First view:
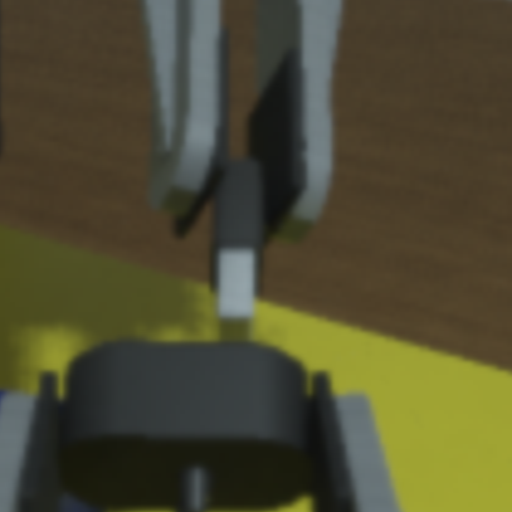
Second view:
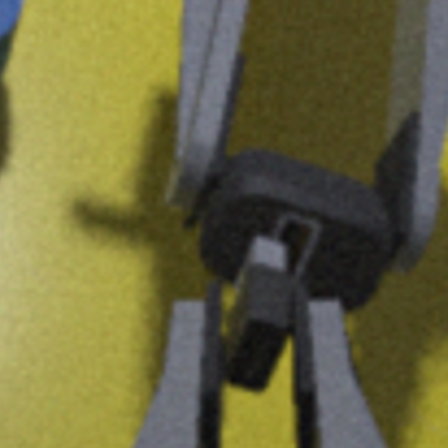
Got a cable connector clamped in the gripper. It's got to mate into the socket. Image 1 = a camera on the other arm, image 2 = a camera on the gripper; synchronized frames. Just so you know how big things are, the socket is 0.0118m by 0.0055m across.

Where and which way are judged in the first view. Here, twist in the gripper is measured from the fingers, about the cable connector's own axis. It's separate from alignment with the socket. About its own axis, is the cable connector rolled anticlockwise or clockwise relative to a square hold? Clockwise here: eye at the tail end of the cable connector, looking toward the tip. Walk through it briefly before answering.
Across its tip, its midline runs from [216, 337] to [252, 338]
Square in the fingers, that would run from [218, 334] to [251, 342]
So it's rolled about 20° clockwise
=> Clockwise

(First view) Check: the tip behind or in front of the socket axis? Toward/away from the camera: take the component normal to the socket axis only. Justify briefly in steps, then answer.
The first view: tip at [234, 338], socket at [198, 375]
The second view: tip at [258, 268], socket at [288, 250]
Let g be the gap along the axis, d the offset away from the first view's camera, and s the offset to the right in the first view
s ≈ 5.0 mm
In the first view it looks 5.5 mm out along the axis: 0.85 g - 0.53 d + 0.01 s = 5.5
In the second view it looks 2.8 mm out along the axis: 0.44 g + 0.82 d - 0.36 s = 2.8
Solving: g = 7.4 mm, d = 1.6 mm
=> Behind

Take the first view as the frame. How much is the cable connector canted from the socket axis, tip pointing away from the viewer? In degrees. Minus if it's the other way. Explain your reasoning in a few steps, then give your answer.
Tip at [234, 338]
20 mm back along its center line: [237, 230]
If it were straight, that would be at [235, 229]
The difference has a component of 1.0 px away from the viewer
At about 4.01 px/mm, that's 1.0 / 4.01 = 0.2 mm
Its tail end leans asin(0.2 / 20) = 1° that way, so its tip points toward the viewer
=> -1

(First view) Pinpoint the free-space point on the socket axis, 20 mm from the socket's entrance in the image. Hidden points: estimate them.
[201, 261]

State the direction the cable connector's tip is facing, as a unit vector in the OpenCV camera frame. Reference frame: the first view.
[-0.04, 0.76, -0.65]

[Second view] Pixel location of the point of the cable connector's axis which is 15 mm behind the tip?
[258, 311]

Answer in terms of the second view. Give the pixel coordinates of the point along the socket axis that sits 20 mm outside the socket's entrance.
[292, 304]

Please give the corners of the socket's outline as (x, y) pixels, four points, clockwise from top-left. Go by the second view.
[286, 217], [315, 227], [291, 282], [262, 272]

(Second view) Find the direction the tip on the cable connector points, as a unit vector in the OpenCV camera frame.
[0.02, -0.32, 0.95]

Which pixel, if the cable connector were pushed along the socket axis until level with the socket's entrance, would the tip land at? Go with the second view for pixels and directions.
[258, 249]

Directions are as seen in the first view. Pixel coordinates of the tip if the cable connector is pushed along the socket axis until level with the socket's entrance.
[234, 381]

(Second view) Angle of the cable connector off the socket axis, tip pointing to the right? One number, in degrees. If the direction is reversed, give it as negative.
+1

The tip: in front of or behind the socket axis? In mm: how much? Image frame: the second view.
0.4 mm in front

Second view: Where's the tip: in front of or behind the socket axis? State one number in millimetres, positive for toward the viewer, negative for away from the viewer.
+0.4
